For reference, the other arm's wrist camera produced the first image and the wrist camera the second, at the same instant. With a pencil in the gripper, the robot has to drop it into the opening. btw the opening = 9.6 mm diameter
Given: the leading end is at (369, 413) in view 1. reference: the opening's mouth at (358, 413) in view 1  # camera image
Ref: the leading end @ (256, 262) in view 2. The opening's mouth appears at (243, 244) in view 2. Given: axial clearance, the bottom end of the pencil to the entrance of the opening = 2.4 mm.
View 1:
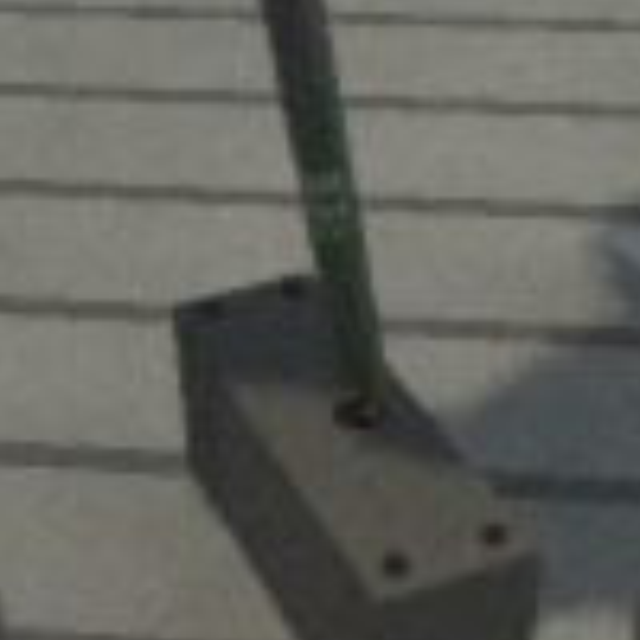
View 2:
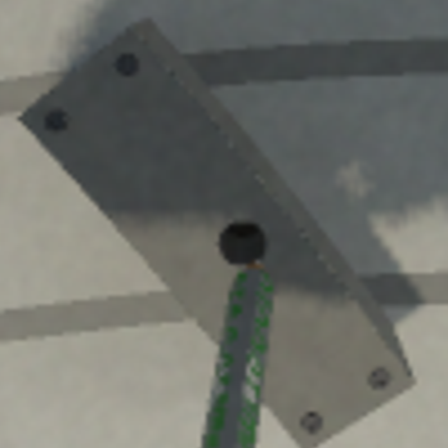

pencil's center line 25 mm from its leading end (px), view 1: (349, 303)
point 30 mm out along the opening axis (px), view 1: (355, 257)
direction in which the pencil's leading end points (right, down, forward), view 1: [0.15, 0.57, 0.81]
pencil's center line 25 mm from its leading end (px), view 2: (246, 325)
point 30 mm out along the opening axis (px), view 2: (242, 285)
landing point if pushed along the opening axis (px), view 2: (256, 259)
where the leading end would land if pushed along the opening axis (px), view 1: (369, 425)

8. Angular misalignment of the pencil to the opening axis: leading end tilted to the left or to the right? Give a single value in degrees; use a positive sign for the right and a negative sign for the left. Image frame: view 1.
7

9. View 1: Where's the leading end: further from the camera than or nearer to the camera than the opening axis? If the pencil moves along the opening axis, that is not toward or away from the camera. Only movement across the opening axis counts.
nearer

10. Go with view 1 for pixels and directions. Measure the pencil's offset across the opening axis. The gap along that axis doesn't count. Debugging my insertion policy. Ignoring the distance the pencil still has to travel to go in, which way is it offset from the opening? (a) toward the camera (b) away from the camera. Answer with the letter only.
a

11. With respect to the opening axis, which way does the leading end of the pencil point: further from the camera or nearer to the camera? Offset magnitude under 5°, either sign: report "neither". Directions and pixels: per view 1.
further

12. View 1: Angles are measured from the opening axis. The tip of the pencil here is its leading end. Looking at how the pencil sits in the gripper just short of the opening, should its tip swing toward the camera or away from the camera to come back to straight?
Its tip should swing 11° toward the camera.
